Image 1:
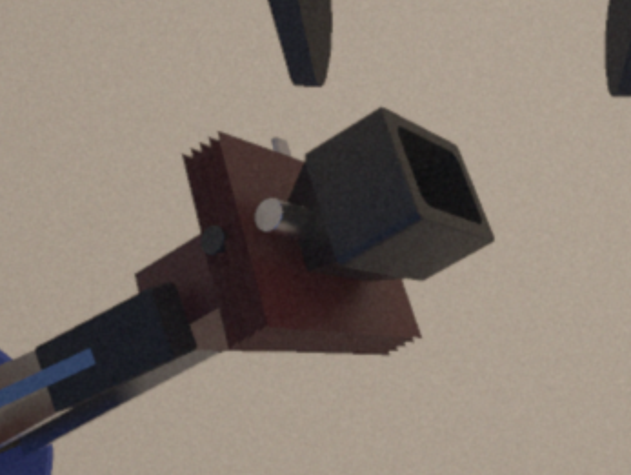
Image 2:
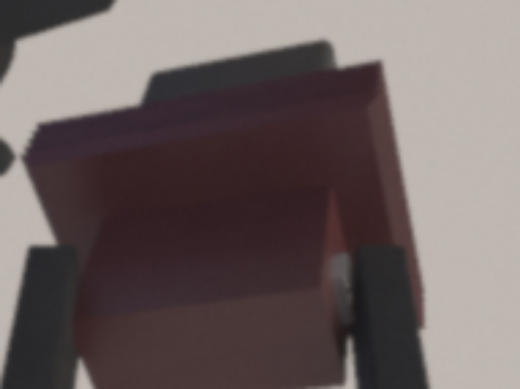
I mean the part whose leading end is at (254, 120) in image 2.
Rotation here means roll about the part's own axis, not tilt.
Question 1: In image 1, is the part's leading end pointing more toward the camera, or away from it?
toward
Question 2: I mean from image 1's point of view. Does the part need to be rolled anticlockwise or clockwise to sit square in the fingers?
anticlockwise
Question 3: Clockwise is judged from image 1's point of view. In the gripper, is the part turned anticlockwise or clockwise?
clockwise
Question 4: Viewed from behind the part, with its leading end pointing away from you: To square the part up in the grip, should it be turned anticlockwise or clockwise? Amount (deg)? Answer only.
clockwise, 15°
